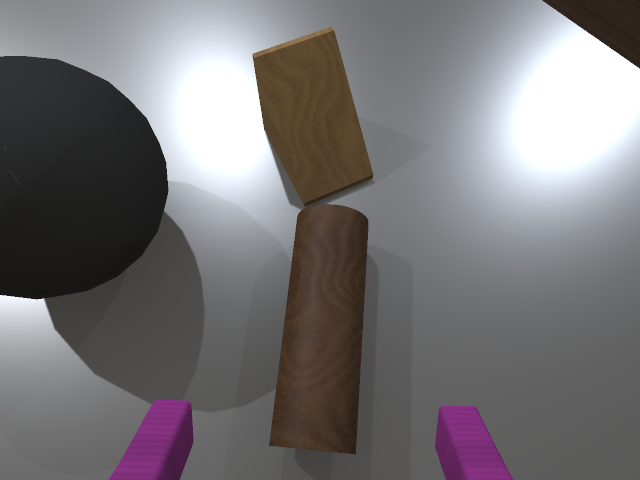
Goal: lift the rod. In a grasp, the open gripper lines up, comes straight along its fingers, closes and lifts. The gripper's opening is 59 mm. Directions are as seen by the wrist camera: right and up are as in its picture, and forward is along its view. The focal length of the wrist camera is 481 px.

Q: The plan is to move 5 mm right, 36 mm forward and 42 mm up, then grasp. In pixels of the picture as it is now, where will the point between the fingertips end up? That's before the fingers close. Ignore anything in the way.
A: (330, 249)

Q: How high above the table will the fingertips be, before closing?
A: 29 mm

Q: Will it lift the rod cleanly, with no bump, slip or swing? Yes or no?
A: No

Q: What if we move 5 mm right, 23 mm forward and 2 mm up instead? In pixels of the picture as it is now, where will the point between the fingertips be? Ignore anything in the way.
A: (334, 385)

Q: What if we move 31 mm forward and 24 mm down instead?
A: (315, 463)

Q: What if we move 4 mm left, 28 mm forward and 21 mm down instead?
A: (302, 460)
